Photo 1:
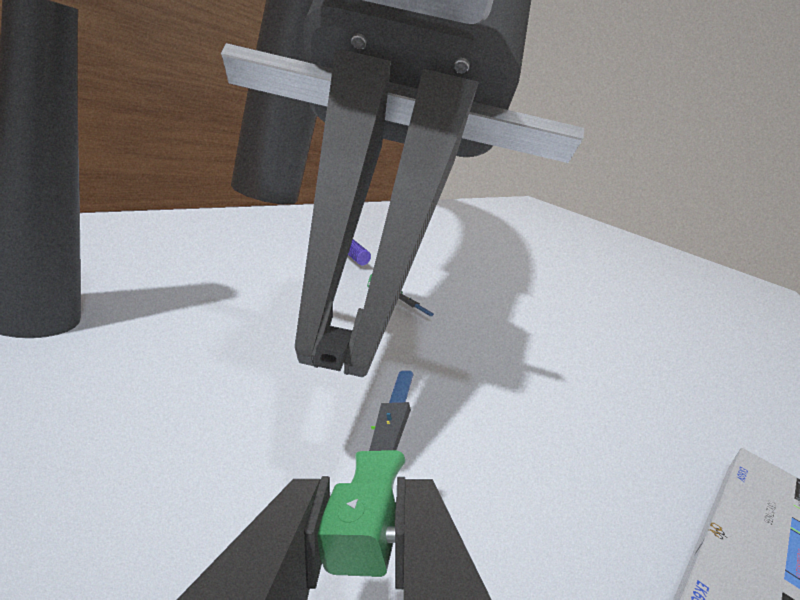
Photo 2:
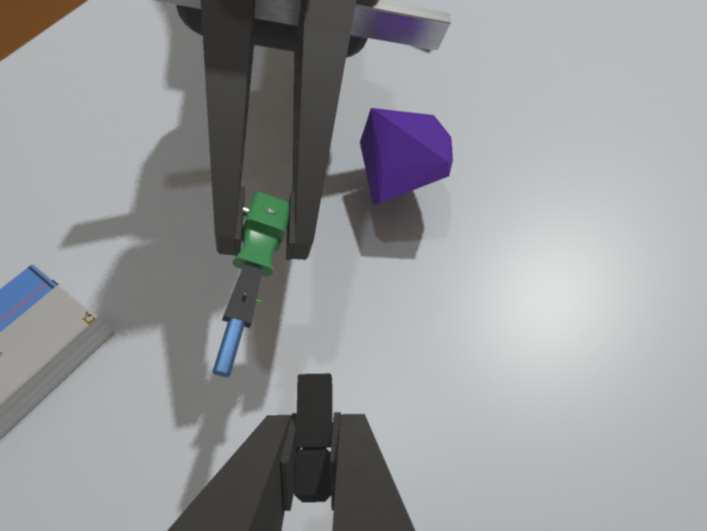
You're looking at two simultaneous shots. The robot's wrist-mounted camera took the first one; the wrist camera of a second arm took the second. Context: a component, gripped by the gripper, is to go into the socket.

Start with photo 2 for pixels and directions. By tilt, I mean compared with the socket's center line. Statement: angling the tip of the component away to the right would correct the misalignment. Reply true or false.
true
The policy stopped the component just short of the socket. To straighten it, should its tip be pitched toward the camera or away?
Its tip should be pitched away from the camera.
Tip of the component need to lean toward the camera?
No
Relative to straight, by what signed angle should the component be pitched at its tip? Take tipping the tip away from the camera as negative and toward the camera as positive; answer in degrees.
-16°
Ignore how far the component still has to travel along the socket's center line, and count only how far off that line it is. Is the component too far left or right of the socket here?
left
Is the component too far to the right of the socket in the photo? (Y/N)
N
